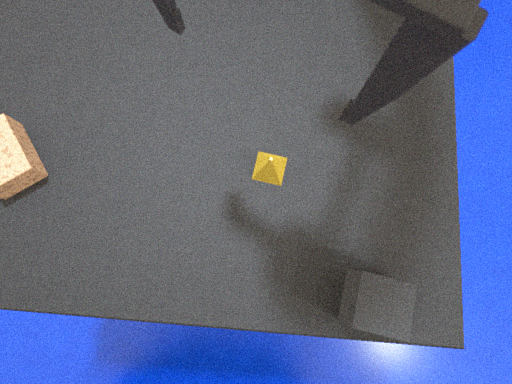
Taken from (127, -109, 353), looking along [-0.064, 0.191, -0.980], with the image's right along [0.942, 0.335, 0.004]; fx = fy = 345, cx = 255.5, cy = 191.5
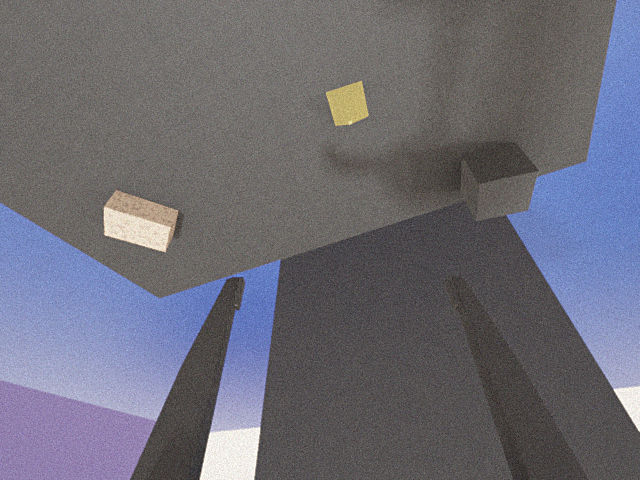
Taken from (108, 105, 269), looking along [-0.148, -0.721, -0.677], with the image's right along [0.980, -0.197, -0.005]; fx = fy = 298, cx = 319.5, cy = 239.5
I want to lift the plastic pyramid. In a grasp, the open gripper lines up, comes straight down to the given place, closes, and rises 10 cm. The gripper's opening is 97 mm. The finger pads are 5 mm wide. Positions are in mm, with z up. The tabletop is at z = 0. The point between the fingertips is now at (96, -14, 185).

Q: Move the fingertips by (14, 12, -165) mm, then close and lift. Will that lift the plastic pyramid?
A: No.

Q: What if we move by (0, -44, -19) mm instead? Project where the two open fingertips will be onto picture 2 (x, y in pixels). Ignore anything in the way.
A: (276, 293) and (429, 292)

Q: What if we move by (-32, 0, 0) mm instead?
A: (184, 286) and (378, 286)

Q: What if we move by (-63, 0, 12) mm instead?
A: (119, 314) and (316, 313)

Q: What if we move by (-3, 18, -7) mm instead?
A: (227, 245) and (437, 244)

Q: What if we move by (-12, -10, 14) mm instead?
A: (223, 317) and (423, 316)

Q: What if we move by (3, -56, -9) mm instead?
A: (284, 316) and (436, 316)

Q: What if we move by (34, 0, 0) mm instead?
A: (312, 271) and (520, 270)

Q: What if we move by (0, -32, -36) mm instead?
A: (273, 261) and (424, 261)
